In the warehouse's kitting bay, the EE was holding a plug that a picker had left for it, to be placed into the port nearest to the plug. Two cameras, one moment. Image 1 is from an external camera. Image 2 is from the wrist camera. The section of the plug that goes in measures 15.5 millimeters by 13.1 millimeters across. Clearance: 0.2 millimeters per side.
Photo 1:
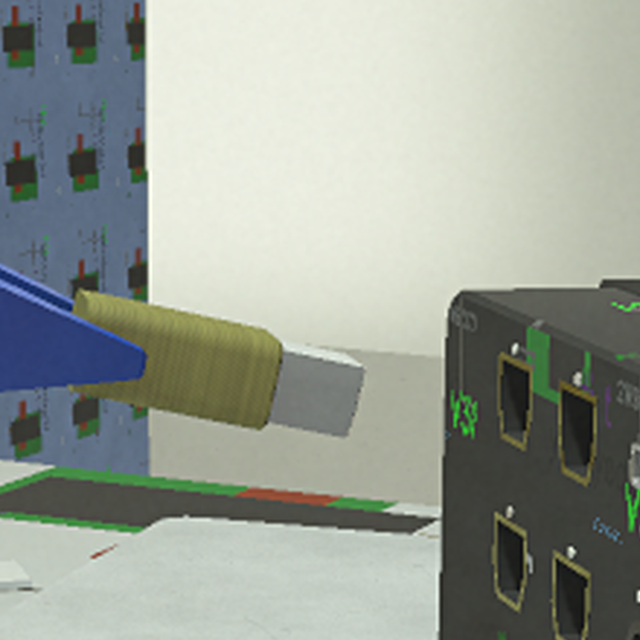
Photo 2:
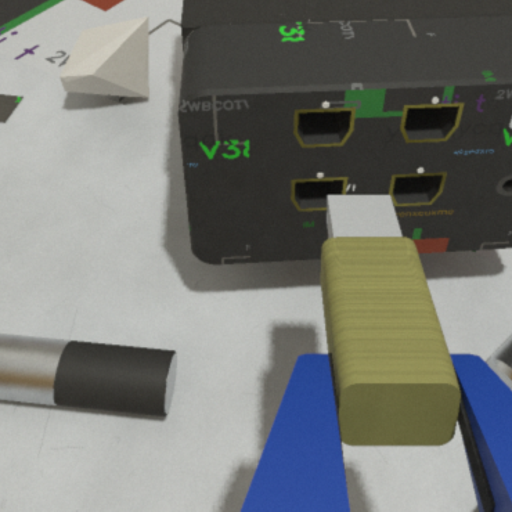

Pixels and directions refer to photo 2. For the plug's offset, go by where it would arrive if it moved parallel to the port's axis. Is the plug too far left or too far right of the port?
right
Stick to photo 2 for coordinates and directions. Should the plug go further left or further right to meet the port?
left
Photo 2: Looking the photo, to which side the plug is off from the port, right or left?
Right
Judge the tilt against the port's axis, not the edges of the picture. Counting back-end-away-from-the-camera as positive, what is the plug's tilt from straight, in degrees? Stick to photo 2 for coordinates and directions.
-13 degrees
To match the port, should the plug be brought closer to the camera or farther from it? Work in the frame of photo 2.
Farther
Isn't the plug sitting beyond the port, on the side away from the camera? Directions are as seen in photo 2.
No
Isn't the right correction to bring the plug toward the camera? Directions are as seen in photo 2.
No
